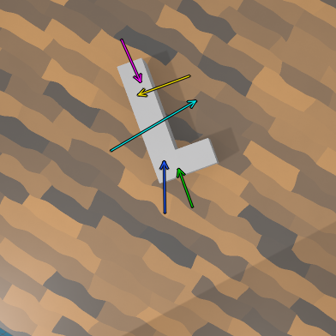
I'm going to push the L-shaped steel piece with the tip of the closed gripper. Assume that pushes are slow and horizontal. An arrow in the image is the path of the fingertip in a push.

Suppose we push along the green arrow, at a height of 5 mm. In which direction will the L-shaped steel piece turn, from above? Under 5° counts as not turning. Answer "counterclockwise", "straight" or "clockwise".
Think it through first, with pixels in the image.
The push goes from (192, 206) to (178, 169).
In the image, it goes mostly up.
The center of mass is at (162, 129).
The push's line passes through the center of mass.
Pushing up, through the center of mass, slides it with almost no turn.
Answer: straight
